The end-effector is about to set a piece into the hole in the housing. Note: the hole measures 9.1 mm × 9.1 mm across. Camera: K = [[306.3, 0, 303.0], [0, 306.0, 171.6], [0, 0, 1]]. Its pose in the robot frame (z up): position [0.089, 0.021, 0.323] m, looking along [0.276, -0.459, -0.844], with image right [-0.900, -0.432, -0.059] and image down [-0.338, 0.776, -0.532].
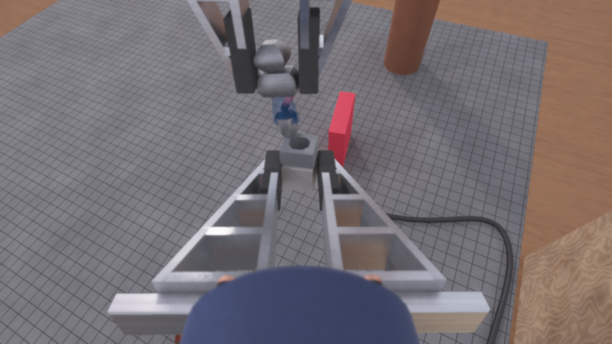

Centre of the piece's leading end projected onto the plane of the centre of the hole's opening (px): [289, 134]
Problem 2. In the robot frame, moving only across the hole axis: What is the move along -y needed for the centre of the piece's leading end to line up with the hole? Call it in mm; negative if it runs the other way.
-3.7
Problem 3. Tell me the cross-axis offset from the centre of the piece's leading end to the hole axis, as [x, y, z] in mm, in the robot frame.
[-6.9, 3.7, 1.6]
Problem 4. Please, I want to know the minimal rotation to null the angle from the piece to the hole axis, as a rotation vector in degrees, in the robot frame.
[2, -7, -2]
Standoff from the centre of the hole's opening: 0.6 mm
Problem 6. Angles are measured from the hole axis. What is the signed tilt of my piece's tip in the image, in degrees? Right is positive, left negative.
8°
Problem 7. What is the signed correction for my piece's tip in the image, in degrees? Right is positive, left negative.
-8°
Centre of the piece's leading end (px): [289, 133]
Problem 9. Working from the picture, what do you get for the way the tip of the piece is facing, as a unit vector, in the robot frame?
[-0.21, 0.22, -0.95]
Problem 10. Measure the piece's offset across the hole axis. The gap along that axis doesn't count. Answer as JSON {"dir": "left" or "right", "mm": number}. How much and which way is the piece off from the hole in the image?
{"dir": "left", "mm": 4.2}
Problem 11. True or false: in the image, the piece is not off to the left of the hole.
False
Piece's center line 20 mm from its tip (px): [280, 91]
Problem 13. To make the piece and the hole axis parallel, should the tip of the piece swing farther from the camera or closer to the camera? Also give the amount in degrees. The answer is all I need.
2° farther
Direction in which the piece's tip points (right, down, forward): [0.15, 0.75, 0.64]
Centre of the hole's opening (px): [299, 143]
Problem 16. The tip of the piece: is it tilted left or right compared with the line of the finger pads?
Right
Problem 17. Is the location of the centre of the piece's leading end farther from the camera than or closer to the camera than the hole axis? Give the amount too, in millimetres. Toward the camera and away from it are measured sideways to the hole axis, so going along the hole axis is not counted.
6.8 mm farther
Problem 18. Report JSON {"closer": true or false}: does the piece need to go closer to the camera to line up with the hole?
{"closer": true}
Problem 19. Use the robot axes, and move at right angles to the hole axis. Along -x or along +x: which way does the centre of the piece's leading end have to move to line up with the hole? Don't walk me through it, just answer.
-x
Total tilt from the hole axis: 8°
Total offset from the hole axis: 8.0 mm
